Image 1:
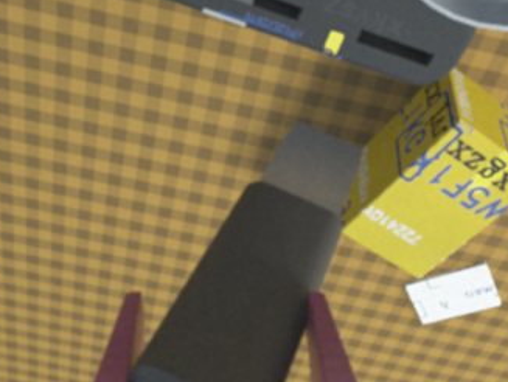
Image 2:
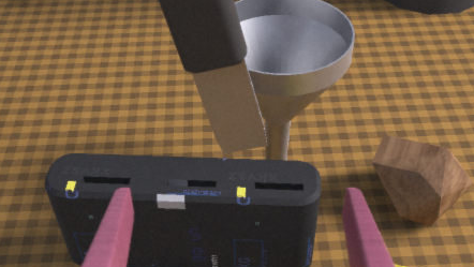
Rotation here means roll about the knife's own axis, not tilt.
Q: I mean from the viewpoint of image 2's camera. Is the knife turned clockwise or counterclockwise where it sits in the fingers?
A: Clockwise
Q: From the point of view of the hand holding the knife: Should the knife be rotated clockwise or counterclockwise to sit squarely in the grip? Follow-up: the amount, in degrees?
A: Counterclockwise, 17 deg
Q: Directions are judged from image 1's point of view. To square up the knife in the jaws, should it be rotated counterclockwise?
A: Yes
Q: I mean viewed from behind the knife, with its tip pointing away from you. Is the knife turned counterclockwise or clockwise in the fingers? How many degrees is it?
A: Clockwise, 17 deg
